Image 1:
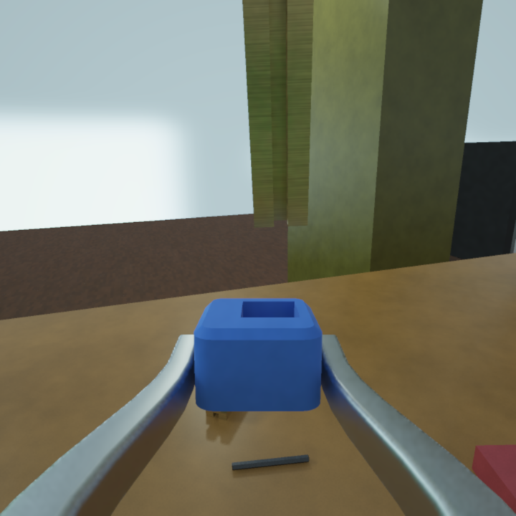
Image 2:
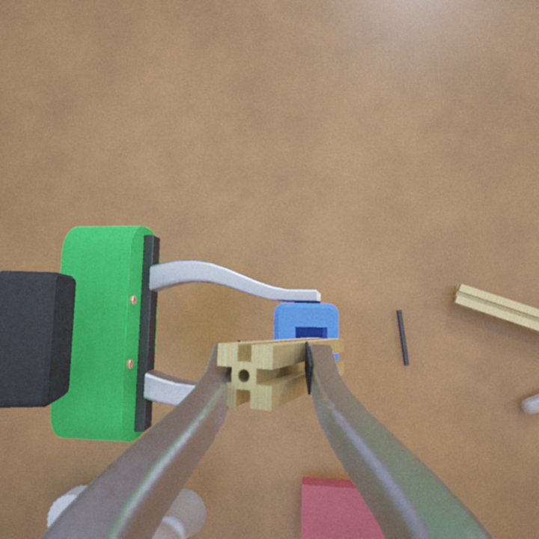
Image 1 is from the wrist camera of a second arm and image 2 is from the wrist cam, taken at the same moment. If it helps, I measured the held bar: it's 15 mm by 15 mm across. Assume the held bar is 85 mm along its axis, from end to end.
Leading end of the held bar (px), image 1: (279, 215)
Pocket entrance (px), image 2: (311, 343)
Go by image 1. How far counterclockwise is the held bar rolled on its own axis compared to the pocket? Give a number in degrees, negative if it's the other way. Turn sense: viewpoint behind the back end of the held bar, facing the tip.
0
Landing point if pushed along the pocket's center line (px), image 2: (319, 349)
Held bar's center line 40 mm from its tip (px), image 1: (277, 64)
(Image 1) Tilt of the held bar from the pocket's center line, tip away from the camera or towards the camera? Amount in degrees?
Away, 22°
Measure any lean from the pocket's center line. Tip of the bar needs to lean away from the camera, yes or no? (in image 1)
No
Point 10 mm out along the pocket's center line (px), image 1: (269, 275)
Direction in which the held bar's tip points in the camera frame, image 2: [0.37, 0.14, 0.92]
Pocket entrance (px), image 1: (269, 308)
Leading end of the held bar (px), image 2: (327, 355)
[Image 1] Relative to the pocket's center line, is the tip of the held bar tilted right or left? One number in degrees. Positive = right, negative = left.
2
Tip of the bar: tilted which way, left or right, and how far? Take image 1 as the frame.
2° to the right
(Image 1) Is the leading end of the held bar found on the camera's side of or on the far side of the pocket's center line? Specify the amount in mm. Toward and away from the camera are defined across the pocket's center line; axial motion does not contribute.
Far side, 4.5 mm
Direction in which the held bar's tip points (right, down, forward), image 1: [0.04, 0.86, 0.51]
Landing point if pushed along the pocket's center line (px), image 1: (278, 304)
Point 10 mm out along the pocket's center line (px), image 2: (313, 344)
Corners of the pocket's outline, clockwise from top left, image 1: (242, 301), (294, 301), (300, 317), (240, 317)
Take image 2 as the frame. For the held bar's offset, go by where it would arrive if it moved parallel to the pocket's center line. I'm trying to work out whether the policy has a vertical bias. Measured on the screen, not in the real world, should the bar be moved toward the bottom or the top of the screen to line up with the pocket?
Top
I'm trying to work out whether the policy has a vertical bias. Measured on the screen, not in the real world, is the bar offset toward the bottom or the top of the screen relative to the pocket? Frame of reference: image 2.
Bottom
